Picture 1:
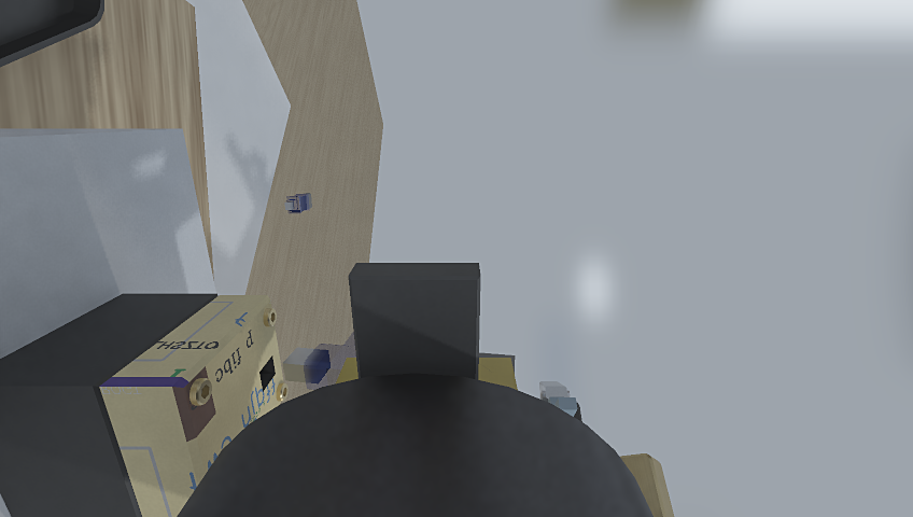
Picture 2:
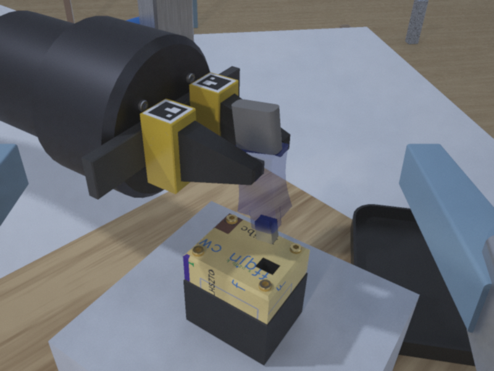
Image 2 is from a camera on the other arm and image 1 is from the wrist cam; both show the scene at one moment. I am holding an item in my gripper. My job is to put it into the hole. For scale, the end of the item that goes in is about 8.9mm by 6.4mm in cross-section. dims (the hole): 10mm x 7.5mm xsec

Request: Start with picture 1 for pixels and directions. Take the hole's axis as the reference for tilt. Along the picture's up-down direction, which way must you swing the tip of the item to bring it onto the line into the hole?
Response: Downward
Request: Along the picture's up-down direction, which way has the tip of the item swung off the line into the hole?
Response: Upward
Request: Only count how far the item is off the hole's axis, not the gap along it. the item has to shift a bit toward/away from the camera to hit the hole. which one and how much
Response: away, 8 mm
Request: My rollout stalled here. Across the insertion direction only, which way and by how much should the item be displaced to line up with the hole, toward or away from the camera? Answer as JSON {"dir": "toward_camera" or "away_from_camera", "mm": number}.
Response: {"dir": "away_from_camera", "mm": 8}
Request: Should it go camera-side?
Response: No.
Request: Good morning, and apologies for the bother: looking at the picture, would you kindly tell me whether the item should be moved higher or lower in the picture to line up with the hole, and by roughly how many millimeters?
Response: Lower, by 3 mm
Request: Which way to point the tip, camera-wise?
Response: Toward the camera.
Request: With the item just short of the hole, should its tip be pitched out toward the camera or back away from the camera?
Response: Out toward the camera
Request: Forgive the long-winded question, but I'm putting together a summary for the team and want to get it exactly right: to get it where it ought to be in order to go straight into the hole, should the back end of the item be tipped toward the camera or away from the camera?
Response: Away
